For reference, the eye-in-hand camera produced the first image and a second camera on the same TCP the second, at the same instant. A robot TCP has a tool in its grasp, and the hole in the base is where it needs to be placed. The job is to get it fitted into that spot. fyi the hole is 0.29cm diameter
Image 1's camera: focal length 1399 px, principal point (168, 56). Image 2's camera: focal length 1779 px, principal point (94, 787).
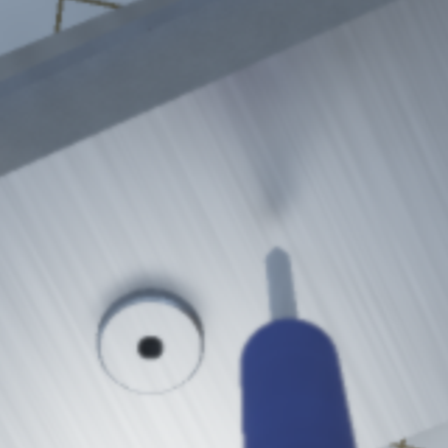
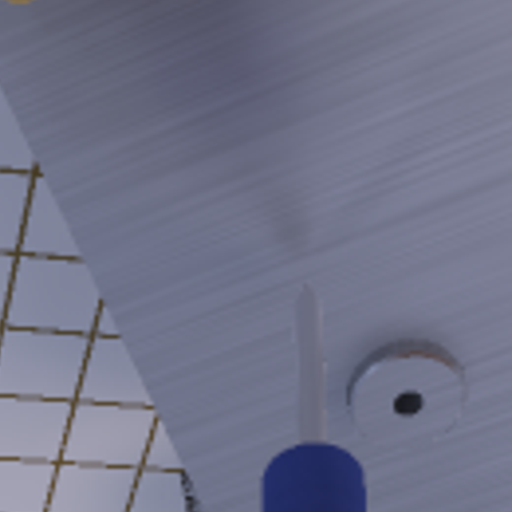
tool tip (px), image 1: (276, 247)
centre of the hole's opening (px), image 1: (150, 347)
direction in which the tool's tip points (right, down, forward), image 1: [0.04, -0.20, 0.98]
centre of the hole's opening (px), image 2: (408, 403)
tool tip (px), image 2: (307, 283)
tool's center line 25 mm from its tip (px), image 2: (312, 452)
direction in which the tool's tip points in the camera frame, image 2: [0.06, -0.75, 0.66]
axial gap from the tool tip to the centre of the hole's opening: 0 mm
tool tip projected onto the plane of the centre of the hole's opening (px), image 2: (306, 282)
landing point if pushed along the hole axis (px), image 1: (276, 247)

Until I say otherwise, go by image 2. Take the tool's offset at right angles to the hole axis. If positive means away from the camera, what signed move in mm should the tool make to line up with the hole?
+16 mm

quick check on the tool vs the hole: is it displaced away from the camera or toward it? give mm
toward the camera, 16 mm

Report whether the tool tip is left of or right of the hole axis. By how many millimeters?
left, 7 mm

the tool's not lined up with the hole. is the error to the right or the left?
to the left

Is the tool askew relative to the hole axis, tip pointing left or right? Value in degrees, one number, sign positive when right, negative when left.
5.1
